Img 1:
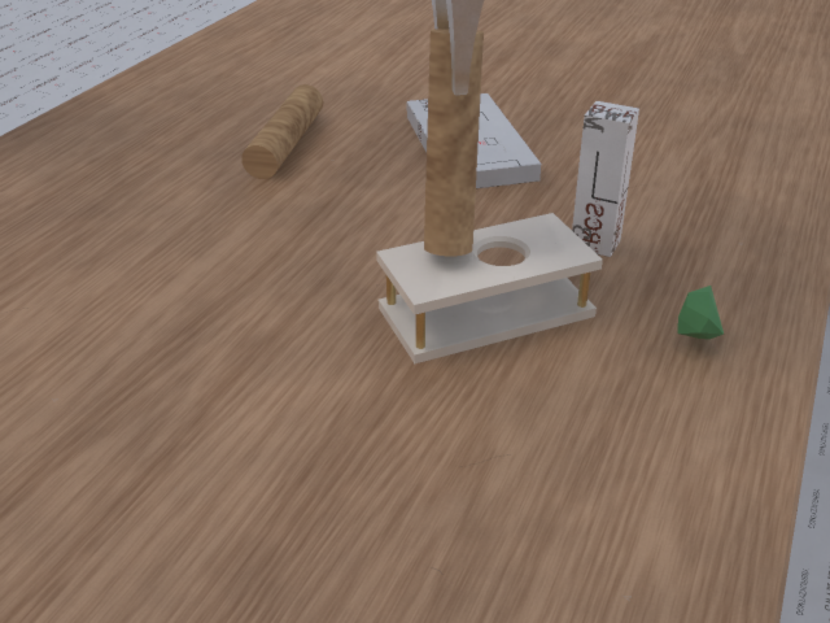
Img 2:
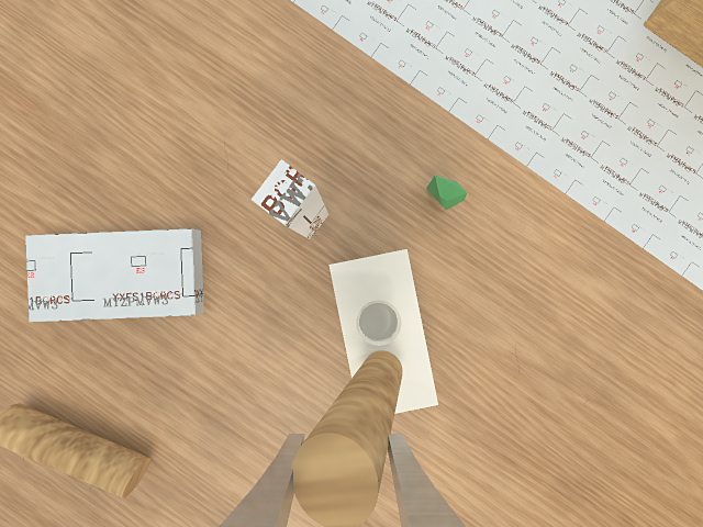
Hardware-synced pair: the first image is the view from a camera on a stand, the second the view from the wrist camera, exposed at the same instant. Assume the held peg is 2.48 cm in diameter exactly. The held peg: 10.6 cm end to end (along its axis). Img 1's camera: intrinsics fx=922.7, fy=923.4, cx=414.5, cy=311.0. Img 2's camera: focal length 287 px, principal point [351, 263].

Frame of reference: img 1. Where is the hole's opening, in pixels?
[501, 250]
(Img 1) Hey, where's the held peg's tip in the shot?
[448, 248]
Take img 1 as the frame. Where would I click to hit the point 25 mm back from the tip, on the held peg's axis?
[450, 200]
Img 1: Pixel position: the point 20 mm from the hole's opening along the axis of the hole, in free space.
[503, 217]
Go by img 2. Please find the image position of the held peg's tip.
[382, 370]
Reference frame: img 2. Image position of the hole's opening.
[378, 322]
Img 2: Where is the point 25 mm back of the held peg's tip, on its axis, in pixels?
[376, 383]
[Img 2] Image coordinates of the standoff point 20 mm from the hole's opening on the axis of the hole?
[382, 330]
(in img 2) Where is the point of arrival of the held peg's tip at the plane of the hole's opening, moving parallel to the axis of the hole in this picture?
[381, 367]
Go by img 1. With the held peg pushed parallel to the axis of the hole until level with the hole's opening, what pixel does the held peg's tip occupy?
[448, 258]
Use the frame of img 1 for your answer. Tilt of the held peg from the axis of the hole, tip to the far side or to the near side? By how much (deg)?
Near side, 14°
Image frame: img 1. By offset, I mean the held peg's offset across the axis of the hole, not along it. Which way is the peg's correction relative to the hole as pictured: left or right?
Right
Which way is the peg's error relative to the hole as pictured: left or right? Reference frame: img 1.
Left
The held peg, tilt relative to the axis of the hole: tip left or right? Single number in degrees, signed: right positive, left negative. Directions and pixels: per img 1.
-1
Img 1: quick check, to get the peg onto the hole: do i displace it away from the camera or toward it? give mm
away from the camera, 9.2 mm
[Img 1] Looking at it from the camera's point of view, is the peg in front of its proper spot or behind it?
front
